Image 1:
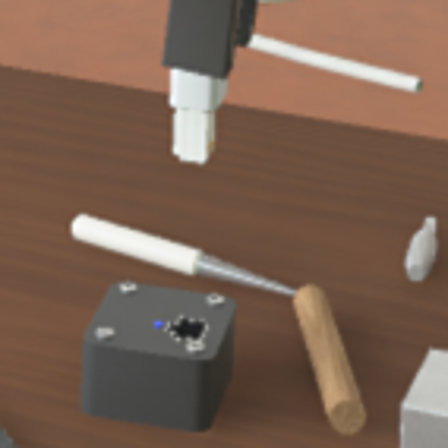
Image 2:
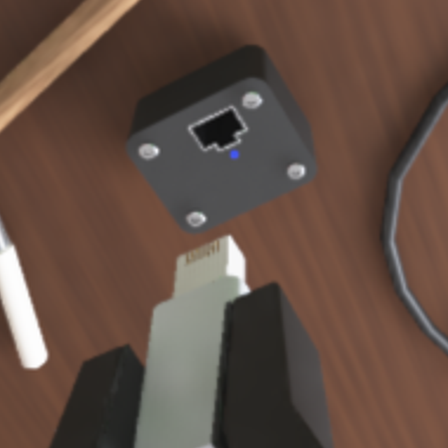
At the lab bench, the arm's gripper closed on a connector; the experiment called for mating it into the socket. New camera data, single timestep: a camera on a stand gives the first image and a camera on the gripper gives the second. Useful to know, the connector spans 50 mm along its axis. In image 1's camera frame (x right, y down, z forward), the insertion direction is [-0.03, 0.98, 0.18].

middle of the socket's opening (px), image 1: (190, 329)
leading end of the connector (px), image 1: (196, 154)
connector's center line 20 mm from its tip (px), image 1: (200, 81)
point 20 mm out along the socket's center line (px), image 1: (193, 259)
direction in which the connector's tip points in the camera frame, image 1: [-0.03, 0.98, 0.18]
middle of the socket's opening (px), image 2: (217, 128)
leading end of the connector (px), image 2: (211, 257)
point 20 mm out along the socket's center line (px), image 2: (215, 172)
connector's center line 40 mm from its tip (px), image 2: (201, 425)
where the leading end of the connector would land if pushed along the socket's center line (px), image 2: (218, 131)
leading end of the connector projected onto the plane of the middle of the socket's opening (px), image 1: (187, 328)
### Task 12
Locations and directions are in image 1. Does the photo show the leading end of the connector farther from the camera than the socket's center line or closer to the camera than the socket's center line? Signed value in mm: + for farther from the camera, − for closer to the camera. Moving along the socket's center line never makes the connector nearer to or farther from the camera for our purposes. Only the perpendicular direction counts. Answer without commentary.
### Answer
+0.5
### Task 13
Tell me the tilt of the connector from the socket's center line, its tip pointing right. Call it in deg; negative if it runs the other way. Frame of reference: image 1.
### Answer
0
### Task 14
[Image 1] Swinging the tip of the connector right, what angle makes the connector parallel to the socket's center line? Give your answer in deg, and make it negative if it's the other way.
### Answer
0
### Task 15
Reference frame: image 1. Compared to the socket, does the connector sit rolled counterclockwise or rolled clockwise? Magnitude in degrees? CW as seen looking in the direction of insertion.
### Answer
clockwise, 2°
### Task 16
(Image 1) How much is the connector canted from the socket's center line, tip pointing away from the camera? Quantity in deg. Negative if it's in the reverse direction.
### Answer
0
